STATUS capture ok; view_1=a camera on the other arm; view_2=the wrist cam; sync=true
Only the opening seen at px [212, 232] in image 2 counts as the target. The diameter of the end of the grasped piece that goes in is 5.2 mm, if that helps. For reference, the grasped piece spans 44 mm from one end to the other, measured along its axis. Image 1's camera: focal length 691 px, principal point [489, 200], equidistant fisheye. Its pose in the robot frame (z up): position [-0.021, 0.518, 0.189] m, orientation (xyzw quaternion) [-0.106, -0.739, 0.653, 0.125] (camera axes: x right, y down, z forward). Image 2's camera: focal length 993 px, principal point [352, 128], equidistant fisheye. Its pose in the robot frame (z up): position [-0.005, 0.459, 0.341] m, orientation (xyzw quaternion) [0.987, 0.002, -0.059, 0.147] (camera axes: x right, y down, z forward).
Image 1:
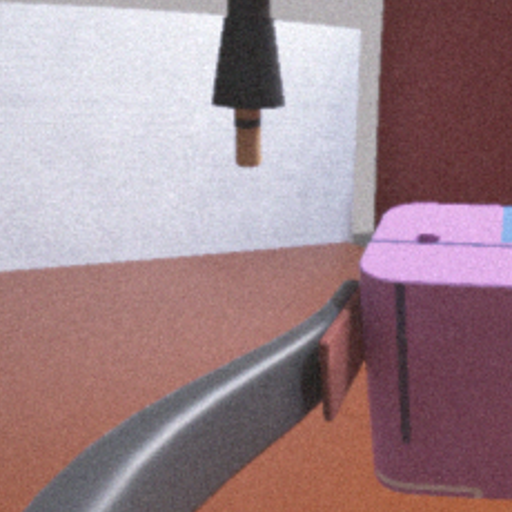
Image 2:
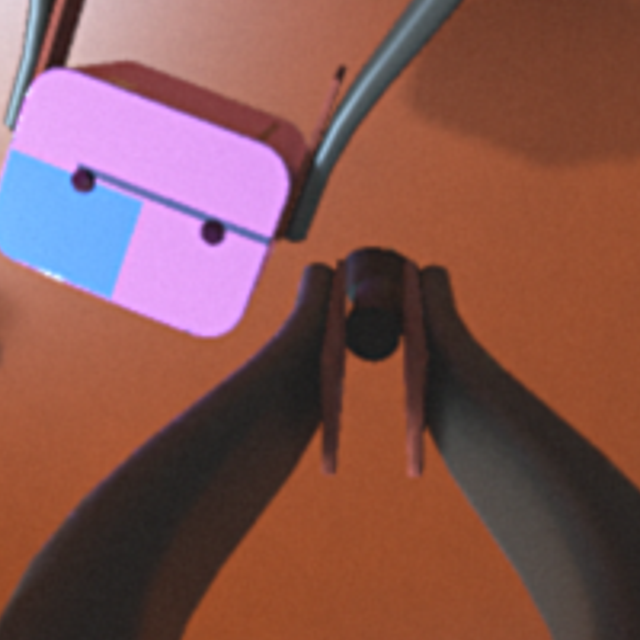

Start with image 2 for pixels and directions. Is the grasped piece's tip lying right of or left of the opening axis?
right
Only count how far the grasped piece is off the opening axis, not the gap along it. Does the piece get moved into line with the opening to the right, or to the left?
left
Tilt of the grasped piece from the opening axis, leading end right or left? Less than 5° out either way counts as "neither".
neither
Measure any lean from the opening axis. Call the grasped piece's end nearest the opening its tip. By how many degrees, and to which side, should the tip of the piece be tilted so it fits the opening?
3° to the left
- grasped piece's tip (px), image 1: [248, 164]
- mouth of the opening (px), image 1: [426, 238]
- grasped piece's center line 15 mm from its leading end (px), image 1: [247, 86]
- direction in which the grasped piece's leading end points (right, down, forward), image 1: [-0.07, 0.95, 0.31]
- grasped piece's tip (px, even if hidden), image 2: [388, 260]
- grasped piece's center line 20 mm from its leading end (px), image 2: [382, 289]
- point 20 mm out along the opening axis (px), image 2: [194, 254]
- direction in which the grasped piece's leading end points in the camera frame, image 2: [0.08, -0.10, 0.99]
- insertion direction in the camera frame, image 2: [0.03, -0.10, 0.99]
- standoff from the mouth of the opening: 1.8 cm
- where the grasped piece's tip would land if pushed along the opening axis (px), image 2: [387, 239]
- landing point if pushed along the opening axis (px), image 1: [256, 252]
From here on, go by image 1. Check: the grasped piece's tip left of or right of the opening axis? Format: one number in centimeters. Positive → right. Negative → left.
-3.5
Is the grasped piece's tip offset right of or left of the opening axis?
left
